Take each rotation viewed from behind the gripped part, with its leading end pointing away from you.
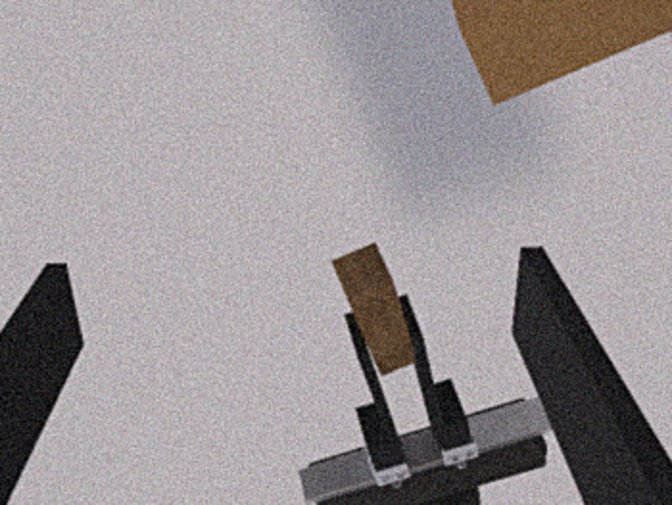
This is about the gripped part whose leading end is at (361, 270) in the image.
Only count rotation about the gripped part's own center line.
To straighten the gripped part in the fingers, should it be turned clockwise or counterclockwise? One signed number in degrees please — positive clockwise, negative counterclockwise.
-5
